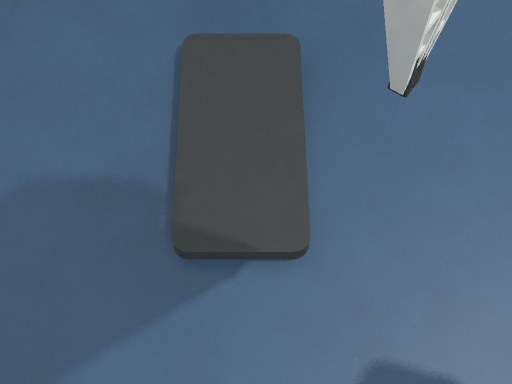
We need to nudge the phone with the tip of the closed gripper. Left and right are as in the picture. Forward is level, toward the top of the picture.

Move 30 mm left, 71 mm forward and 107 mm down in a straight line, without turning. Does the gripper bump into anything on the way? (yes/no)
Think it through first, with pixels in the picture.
Path of the gripper's tip: (403, 84) to (303, 107)
Height above the table: 133 mm to 26 mm
Nothing is in the way.
Answer: no
